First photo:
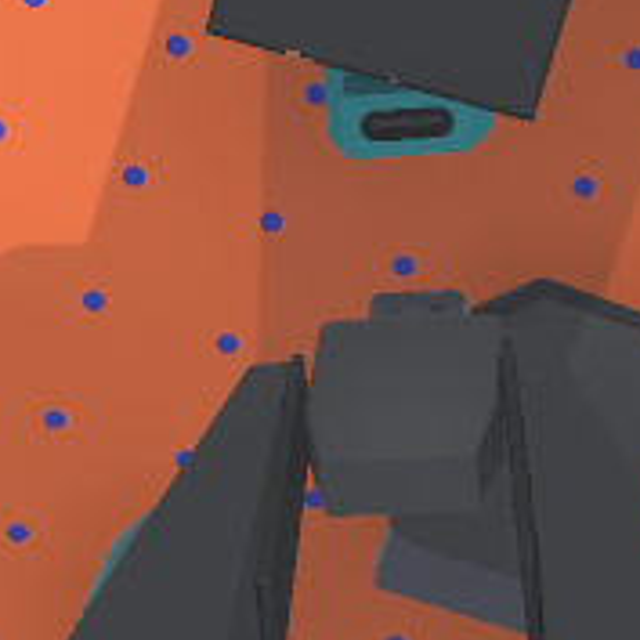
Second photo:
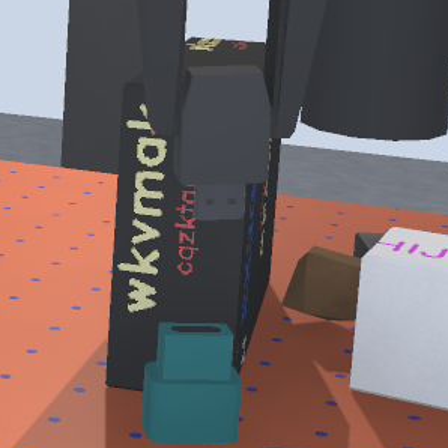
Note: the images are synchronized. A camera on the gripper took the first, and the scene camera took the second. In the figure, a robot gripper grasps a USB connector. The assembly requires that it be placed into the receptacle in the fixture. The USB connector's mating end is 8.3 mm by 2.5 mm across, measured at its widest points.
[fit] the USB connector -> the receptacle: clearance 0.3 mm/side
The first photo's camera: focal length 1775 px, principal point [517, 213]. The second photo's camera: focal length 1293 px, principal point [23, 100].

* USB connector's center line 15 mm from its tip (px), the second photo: [222, 131]
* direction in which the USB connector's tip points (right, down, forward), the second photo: [0.01, 0.95, 0.31]

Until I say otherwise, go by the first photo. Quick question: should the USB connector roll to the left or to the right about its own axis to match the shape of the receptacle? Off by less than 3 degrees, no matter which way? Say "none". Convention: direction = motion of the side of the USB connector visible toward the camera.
none

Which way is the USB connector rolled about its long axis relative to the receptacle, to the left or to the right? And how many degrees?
0.0 degrees
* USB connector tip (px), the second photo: [218, 217]
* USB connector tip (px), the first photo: [418, 302]
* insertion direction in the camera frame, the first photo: [-0.05, -0.34, 0.94]

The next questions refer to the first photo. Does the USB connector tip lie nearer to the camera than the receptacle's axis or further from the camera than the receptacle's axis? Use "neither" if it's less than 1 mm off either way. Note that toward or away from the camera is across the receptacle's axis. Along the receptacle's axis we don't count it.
further

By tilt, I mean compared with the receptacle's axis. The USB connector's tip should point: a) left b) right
a
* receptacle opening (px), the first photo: [407, 124]
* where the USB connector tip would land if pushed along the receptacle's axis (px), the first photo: [418, 212]

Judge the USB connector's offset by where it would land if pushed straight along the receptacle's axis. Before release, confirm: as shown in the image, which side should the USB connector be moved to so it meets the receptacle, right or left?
Left

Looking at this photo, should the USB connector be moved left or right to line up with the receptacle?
It should be moved left.
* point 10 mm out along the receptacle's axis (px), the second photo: [200, 273]
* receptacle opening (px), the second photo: [196, 329]
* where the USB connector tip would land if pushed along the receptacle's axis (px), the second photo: [208, 347]

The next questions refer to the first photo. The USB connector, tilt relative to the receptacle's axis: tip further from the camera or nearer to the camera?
nearer

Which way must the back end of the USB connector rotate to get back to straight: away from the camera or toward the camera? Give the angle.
Toward the camera, 8.6°
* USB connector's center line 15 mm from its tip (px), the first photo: [407, 404]

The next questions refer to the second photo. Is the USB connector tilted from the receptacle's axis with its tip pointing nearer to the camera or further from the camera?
further

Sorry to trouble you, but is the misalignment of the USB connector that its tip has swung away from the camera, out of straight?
Yes
